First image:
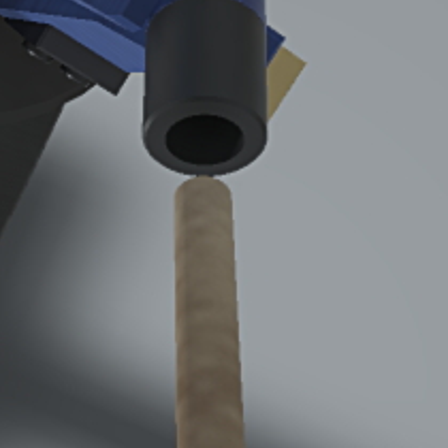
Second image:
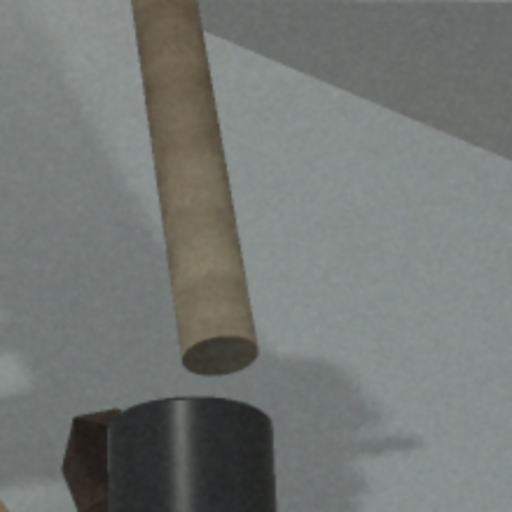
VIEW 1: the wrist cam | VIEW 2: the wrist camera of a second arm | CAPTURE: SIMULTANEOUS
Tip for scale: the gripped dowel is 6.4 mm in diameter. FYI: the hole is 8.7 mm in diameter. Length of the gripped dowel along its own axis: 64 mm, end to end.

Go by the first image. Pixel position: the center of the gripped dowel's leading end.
(202, 198)
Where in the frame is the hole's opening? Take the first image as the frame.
(204, 140)
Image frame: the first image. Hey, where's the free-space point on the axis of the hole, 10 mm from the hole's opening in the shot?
(203, 216)
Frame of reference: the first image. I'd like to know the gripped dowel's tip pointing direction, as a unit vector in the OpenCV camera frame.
[-0.01, -0.79, 0.61]
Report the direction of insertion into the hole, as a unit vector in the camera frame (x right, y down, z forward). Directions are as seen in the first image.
[0.02, -0.89, 0.45]
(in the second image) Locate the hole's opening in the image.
(190, 423)
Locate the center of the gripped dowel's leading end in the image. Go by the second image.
(220, 356)
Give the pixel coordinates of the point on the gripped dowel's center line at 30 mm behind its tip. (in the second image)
(177, 84)
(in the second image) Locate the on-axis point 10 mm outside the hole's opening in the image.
(187, 313)
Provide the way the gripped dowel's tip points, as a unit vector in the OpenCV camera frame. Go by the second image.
[0.11, 0.86, -0.50]
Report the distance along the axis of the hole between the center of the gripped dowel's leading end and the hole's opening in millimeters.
4.8 mm
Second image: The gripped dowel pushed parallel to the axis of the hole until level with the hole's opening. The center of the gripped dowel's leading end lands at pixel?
(222, 410)
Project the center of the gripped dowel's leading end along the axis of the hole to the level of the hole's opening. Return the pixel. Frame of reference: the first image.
(203, 163)
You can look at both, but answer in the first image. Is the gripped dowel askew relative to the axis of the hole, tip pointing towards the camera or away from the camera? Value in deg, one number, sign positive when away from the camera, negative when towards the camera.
10
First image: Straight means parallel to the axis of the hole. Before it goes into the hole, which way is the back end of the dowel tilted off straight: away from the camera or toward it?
The back end is tilted 10° toward the camera.
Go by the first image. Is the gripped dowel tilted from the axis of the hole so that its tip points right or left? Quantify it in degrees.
left, 2°
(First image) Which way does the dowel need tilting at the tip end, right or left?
Right
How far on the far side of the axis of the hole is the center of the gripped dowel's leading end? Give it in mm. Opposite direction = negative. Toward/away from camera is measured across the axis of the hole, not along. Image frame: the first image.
4.0
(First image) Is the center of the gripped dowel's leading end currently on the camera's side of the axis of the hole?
no
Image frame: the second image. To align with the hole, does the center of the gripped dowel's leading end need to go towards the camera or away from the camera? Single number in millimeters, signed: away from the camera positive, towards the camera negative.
2.9
